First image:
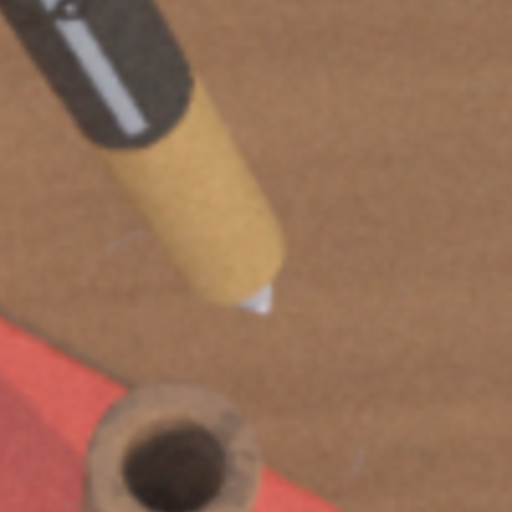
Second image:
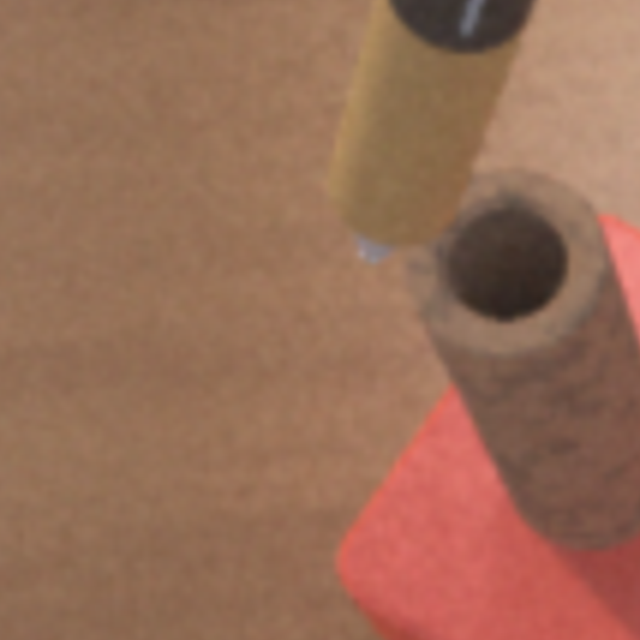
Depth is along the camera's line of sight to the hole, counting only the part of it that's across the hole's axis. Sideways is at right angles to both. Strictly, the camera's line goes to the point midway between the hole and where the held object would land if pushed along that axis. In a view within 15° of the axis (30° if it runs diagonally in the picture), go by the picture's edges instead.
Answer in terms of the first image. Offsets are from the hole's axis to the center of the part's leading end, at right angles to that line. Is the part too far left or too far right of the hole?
right
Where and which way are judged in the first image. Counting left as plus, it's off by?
-4 mm
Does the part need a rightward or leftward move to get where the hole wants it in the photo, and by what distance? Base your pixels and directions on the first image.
Leftward, 4 mm
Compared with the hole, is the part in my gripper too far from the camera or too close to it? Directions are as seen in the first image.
It's too far from the camera.
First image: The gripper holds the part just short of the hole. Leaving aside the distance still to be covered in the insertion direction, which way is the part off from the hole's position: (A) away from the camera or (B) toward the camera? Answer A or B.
A
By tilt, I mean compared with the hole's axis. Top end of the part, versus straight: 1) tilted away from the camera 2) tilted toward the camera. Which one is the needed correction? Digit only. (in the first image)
1
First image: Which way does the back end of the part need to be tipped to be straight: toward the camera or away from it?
The back end needs to be tipped away from the camera.
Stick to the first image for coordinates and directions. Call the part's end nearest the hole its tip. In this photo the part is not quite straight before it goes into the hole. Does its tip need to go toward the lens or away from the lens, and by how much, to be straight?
Toward the lens, 5°
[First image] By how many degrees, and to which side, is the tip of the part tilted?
17° to the right
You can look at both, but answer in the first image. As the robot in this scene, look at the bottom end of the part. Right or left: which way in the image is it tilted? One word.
right
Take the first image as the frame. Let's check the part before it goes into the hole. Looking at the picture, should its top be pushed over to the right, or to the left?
Right
